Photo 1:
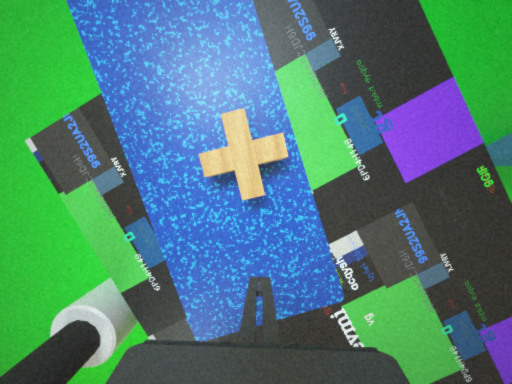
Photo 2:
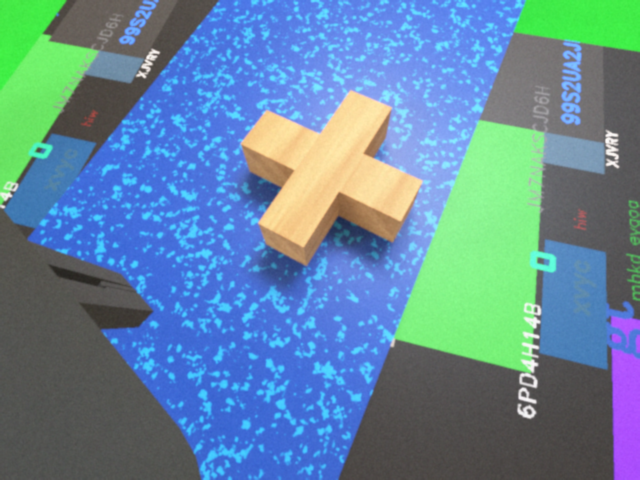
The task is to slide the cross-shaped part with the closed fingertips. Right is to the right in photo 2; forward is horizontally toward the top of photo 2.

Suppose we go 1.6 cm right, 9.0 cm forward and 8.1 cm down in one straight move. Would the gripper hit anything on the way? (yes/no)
no
